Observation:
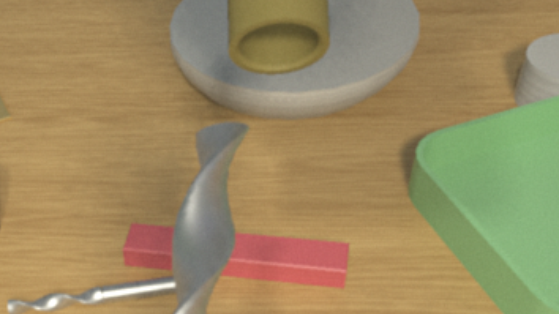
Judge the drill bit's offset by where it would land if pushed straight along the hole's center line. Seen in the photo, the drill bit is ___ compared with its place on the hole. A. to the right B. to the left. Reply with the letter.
B
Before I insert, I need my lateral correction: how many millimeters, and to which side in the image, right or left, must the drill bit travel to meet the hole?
12 mm, right
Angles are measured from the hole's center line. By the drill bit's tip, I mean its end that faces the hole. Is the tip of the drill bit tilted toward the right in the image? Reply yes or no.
yes
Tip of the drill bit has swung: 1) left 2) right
2
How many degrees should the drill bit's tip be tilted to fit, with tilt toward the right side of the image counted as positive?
-8°
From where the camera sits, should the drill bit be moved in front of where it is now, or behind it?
in front
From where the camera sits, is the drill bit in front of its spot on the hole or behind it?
behind
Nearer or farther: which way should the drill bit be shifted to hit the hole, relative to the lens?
Nearer
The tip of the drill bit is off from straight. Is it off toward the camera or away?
away
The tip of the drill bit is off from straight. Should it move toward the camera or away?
toward
